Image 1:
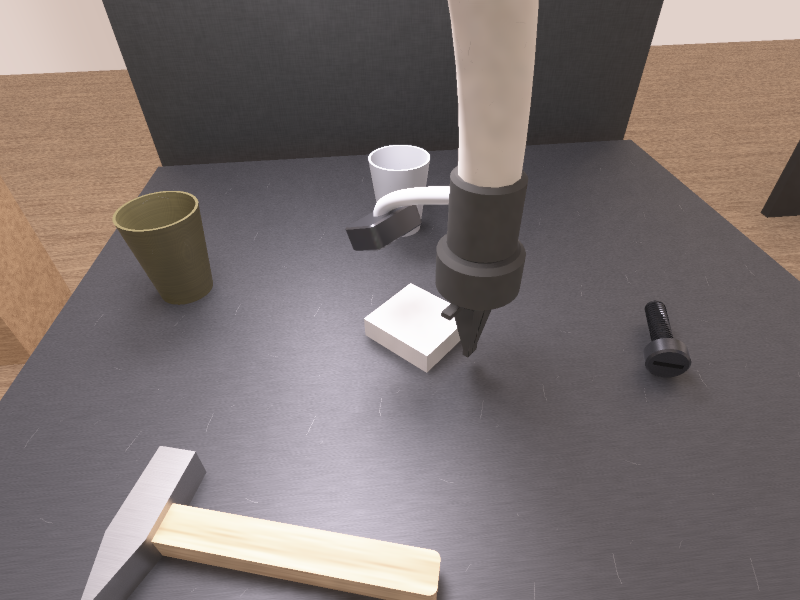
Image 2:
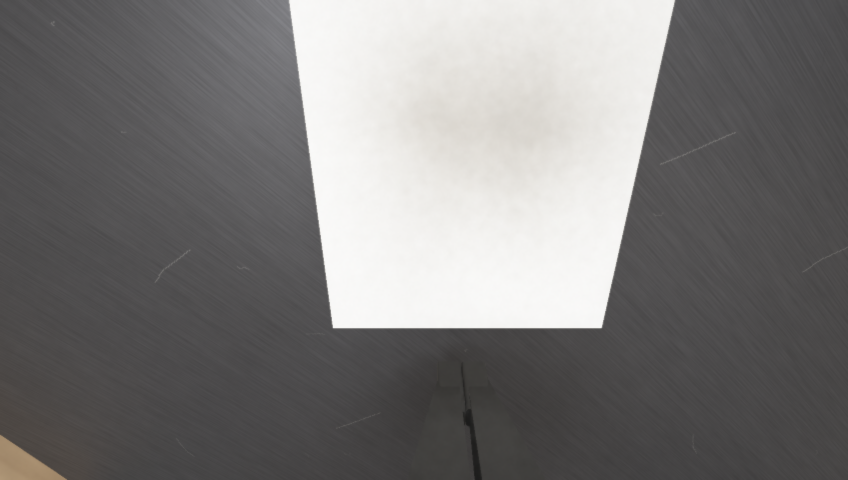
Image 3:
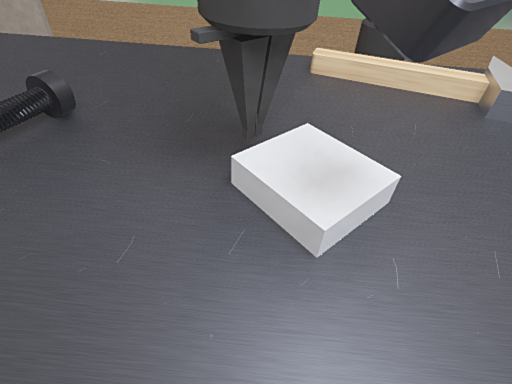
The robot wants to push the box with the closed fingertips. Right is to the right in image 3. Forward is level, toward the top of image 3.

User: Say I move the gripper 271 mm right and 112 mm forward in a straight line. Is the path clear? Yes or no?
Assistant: No
